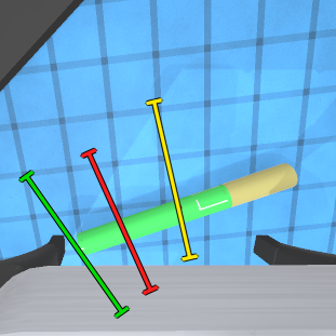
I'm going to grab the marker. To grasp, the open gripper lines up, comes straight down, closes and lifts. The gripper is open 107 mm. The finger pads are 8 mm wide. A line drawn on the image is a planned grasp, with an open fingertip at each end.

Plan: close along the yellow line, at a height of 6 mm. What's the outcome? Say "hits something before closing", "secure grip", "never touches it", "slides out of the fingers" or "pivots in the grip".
secure grip
